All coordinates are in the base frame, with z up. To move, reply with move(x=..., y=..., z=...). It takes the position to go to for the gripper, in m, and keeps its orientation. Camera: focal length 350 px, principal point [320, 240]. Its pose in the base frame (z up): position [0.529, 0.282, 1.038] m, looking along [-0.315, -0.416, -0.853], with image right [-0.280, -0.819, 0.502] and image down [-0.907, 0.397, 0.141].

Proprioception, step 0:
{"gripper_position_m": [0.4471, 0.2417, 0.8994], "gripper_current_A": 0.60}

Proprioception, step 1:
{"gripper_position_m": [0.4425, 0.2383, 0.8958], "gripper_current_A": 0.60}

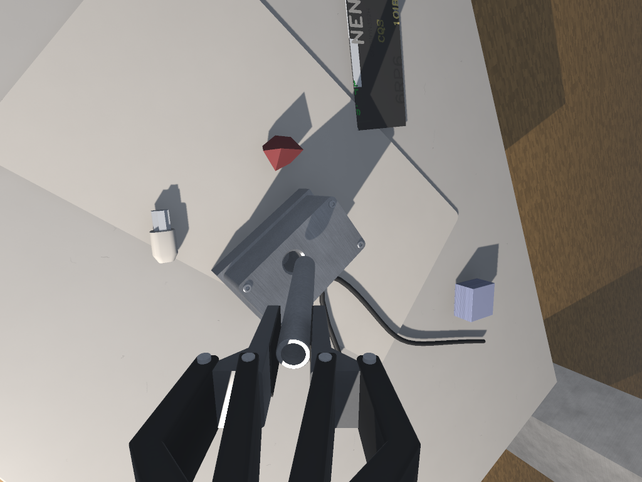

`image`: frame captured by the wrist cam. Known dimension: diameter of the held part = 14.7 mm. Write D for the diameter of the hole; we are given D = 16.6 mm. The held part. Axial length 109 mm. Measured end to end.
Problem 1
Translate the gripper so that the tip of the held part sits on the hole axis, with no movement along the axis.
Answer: move(x=0.4425, y=0.2394, z=0.8958)
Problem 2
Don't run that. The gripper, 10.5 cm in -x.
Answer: move(x=0.3375, y=0.2383, z=0.8958)
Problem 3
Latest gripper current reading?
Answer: 0.60 A
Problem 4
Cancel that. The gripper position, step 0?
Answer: [0.4471, 0.2417, 0.8994]
